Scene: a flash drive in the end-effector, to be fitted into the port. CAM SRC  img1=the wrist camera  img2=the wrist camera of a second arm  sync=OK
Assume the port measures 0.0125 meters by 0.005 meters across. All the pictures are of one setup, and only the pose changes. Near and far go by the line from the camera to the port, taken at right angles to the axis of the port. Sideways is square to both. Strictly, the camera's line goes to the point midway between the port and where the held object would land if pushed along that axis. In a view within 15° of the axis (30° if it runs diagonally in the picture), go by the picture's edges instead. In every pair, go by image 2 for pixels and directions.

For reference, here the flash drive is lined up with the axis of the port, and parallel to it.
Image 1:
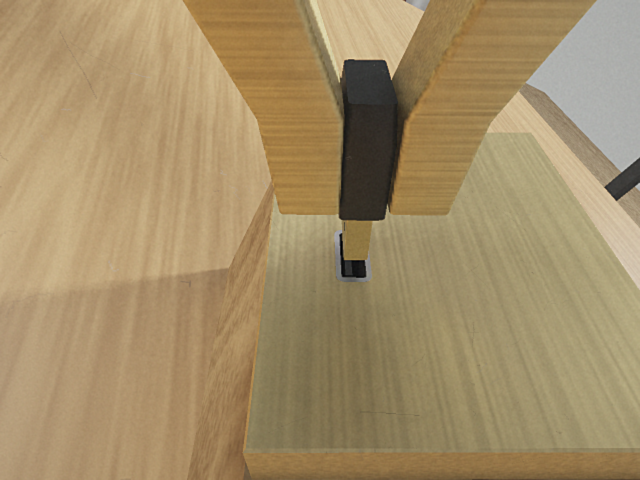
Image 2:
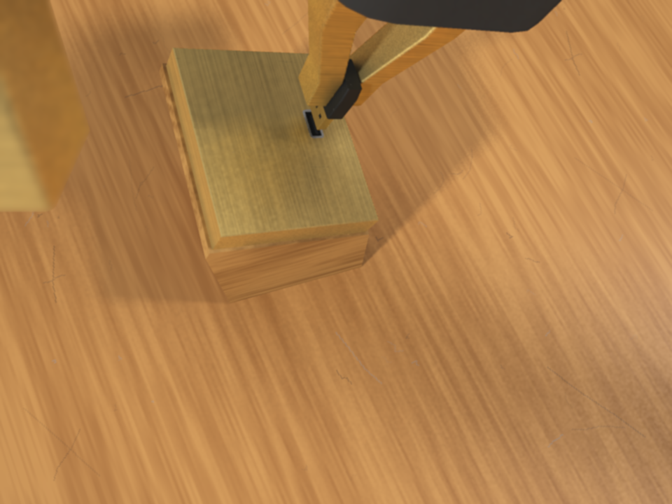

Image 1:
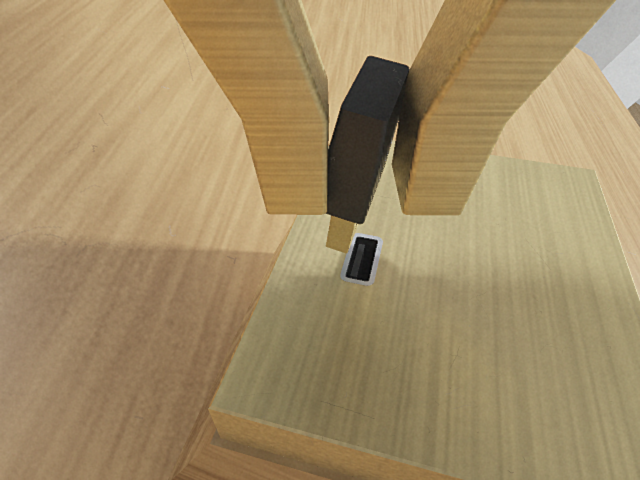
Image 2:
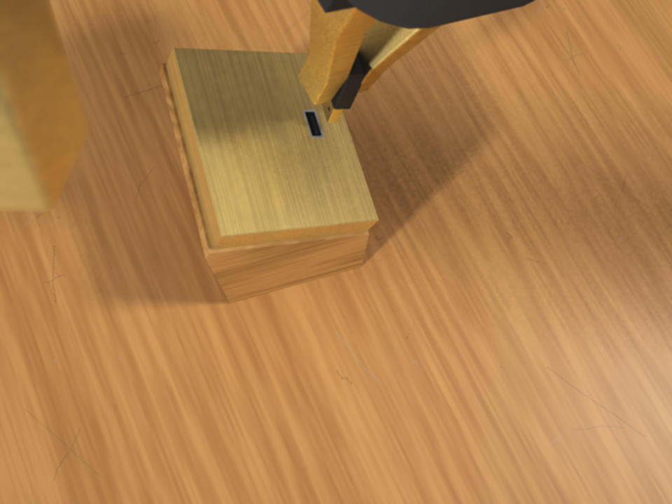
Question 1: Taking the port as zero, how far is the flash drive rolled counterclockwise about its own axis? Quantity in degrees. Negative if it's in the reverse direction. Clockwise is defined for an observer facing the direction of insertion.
-4
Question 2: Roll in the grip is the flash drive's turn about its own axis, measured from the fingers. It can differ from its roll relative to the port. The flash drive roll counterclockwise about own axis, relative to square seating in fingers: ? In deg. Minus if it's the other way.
-19
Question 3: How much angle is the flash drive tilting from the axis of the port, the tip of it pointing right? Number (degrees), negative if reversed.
9
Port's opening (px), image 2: (313, 123)
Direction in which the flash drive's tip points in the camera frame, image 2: [-0.29, 0.47, 0.84]

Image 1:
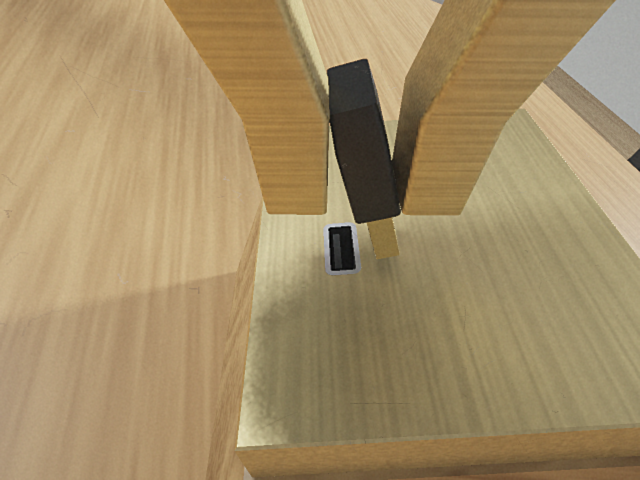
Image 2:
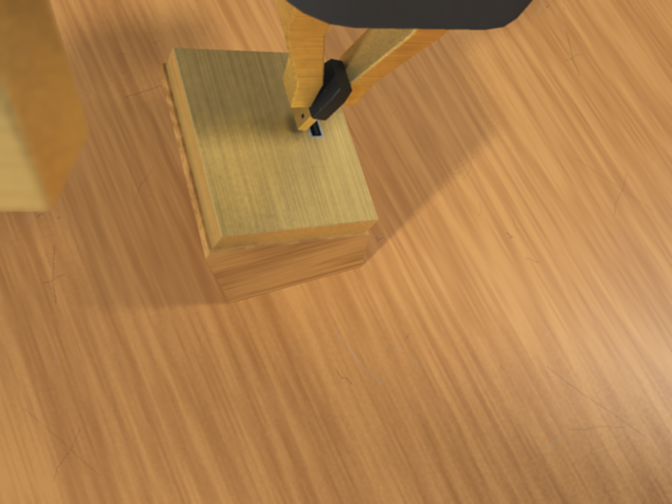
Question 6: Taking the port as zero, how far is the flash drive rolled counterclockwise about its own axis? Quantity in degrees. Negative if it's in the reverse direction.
-1
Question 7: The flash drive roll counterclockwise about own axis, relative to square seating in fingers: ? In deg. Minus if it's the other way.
0
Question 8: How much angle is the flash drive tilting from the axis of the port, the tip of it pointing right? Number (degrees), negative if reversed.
-7
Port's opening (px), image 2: (313, 123)
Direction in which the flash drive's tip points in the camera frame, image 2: [-0.58, 0.40, 0.71]

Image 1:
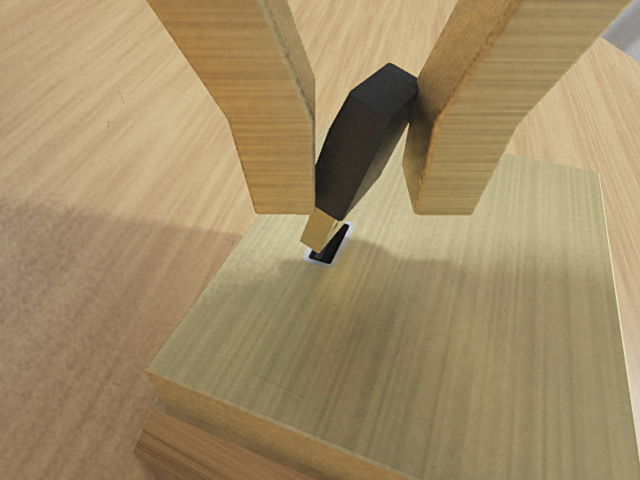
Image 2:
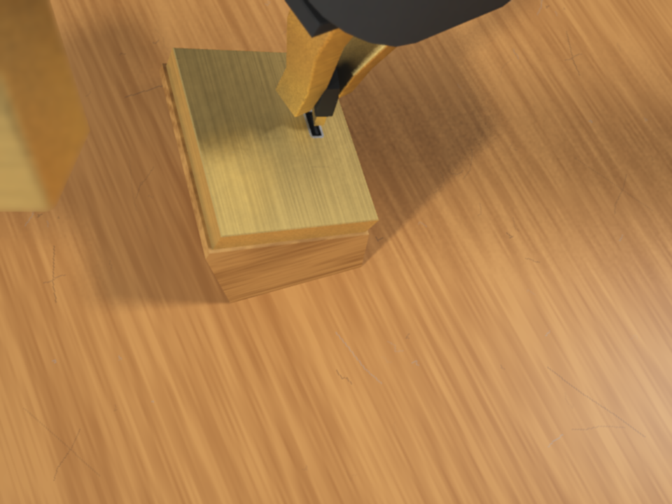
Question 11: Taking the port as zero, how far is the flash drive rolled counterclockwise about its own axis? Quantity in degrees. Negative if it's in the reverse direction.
-9
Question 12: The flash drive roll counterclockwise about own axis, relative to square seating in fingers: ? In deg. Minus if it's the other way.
-31
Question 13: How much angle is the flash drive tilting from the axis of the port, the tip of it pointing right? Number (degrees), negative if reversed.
10
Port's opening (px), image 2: (313, 123)
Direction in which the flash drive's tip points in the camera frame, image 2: [-0.17, 0.31, 0.94]
